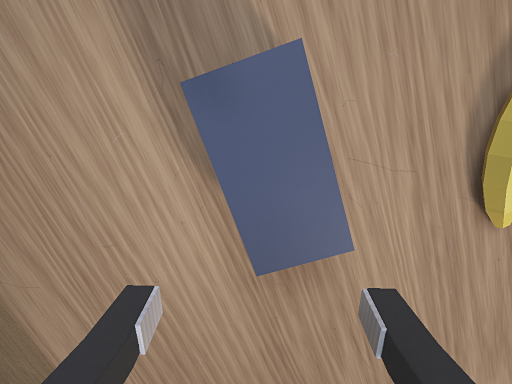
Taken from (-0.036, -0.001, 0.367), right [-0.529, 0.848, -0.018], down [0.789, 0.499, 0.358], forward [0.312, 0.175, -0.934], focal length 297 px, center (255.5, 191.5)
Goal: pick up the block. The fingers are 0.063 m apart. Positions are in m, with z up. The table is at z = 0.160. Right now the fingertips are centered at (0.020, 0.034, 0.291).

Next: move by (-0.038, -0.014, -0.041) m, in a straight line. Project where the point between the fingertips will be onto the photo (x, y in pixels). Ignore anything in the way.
(280, 149)

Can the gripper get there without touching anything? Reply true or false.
true

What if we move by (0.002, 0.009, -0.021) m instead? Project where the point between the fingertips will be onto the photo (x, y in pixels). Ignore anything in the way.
(277, 277)

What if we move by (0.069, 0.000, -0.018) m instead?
(177, 376)

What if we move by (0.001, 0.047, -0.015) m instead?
(359, 326)

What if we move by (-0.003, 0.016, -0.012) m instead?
(300, 290)
